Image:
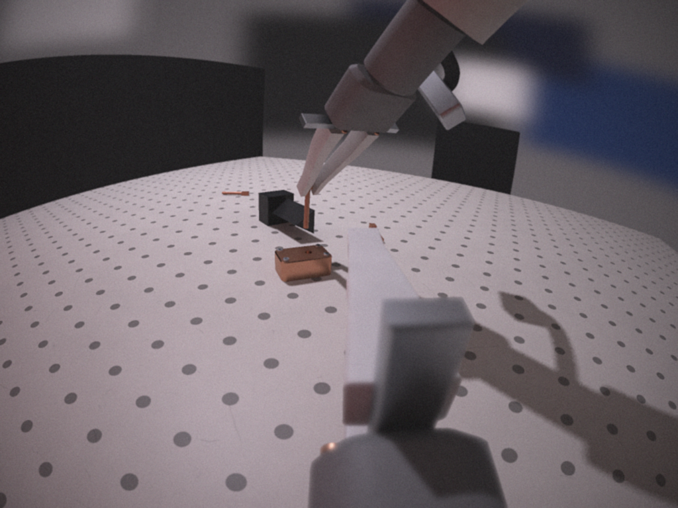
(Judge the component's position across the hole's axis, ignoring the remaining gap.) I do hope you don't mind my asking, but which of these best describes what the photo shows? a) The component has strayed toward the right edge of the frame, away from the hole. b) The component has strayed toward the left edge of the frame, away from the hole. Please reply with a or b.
b
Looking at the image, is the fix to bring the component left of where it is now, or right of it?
The fix is to bring it right.
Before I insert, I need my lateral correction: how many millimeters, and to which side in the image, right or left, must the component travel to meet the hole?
3.2 mm, right
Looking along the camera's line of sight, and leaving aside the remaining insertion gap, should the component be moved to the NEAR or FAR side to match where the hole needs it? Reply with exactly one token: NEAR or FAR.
NEAR
